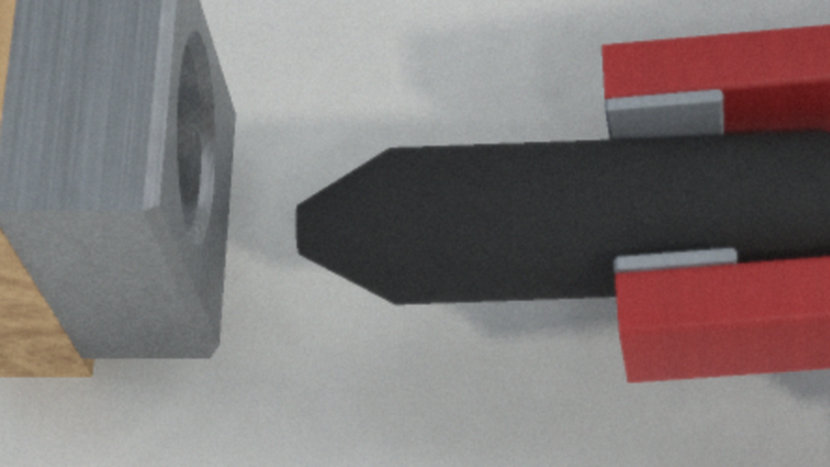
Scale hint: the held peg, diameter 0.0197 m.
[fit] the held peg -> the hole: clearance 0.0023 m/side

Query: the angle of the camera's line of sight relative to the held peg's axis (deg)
84 deg

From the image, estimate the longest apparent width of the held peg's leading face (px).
50 px

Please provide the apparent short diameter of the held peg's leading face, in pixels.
5 px

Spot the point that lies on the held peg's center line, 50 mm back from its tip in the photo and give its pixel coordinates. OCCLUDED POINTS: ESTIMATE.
(698, 215)

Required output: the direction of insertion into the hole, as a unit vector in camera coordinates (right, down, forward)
[-1.00, 0.00, 0.03]

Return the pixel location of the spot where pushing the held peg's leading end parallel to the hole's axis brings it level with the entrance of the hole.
(189, 229)

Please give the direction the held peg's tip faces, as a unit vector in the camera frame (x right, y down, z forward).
[-1.00, 0.04, 0.00]

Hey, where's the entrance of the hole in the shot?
(197, 138)

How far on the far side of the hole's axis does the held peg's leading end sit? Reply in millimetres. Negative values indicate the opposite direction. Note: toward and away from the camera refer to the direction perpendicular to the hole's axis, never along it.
-5.8

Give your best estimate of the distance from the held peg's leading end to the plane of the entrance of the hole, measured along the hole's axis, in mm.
13.6 mm

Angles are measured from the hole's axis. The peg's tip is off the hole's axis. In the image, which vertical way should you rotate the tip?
Up

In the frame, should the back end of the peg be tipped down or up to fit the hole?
down

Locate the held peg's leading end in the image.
(298, 229)

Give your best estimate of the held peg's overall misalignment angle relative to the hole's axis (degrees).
2 deg
